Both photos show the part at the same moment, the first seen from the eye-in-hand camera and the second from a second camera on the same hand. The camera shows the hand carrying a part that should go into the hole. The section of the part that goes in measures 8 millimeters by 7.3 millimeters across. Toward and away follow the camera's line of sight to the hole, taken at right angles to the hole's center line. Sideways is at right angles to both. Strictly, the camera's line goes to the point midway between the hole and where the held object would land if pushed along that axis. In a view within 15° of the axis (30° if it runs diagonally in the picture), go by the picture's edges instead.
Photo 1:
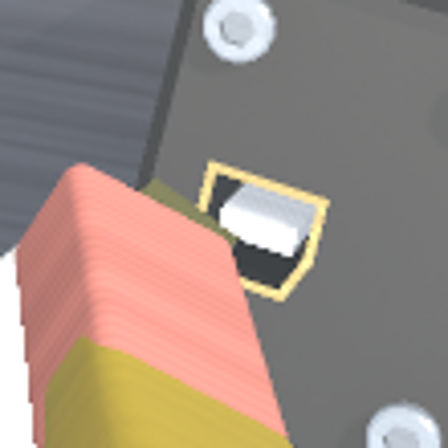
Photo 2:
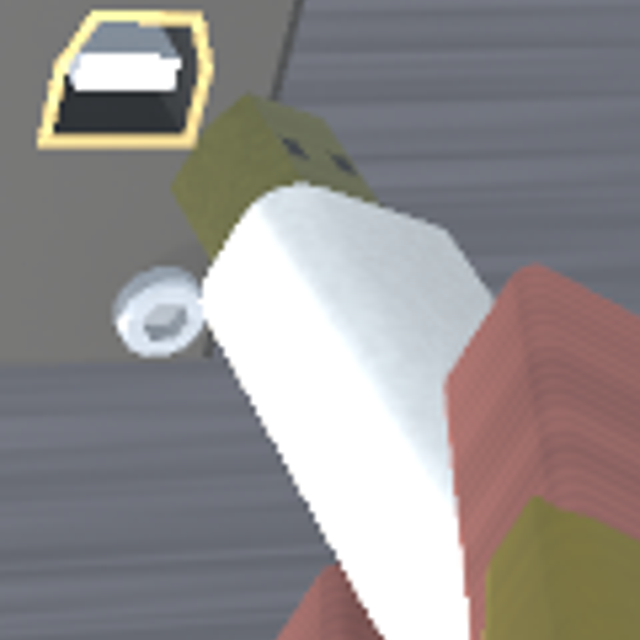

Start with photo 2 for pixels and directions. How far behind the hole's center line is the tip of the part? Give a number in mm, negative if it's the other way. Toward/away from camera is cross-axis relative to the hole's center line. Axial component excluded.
2.8

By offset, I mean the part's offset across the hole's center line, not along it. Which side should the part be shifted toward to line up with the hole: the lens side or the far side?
the lens side

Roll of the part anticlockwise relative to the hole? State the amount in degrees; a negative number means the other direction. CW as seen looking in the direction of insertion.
-18.0
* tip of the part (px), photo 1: [174, 242]
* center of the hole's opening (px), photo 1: [254, 233]
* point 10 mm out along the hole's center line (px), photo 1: [228, 263]
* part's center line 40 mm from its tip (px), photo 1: [27, 391]
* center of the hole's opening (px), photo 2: [131, 79]
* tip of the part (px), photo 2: [253, 153]
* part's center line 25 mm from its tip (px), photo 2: [416, 417]
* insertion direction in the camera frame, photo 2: [-0.31, -0.43, 0.84]
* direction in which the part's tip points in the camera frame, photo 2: [-0.31, -0.43, 0.84]
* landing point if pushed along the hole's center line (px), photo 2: [205, 76]
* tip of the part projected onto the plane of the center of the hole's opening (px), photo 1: [198, 217]
